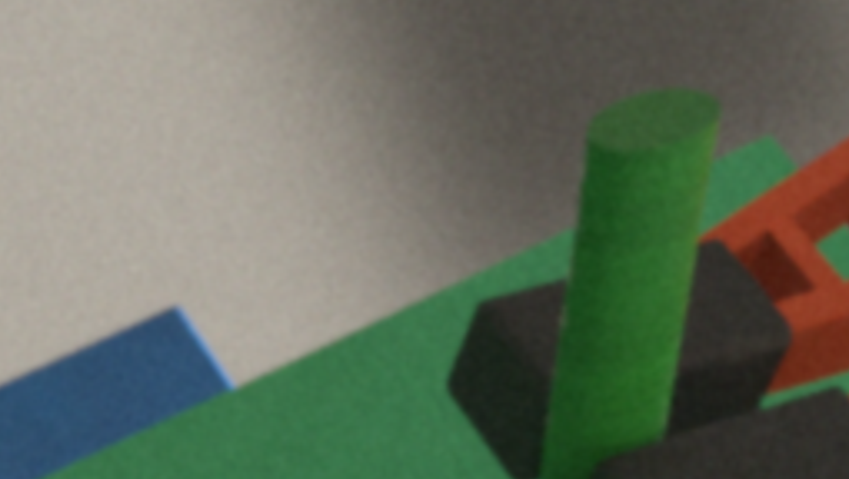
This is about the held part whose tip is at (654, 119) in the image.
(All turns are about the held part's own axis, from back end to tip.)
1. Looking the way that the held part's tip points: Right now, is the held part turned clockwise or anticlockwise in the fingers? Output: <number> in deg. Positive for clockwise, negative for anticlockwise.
-10
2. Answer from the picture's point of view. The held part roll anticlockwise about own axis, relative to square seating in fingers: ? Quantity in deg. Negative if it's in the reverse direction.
-10
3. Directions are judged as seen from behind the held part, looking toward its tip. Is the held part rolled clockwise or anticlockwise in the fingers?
Anticlockwise
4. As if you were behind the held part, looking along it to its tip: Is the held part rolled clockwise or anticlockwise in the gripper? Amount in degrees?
Anticlockwise, 10°
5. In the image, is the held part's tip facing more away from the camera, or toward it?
Toward
